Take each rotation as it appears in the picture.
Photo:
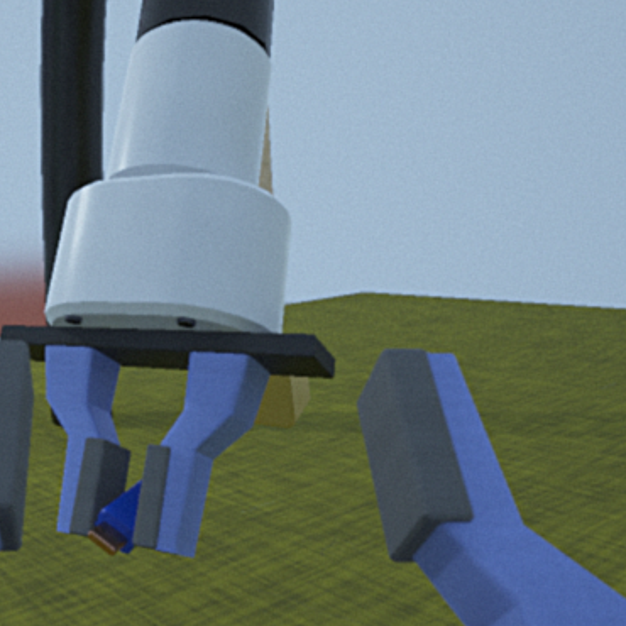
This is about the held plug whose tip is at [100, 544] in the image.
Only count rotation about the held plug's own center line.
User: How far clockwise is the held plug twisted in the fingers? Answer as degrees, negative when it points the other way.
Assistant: 29.0
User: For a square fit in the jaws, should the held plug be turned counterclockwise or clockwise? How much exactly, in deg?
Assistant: counterclockwise, 29.0 degrees
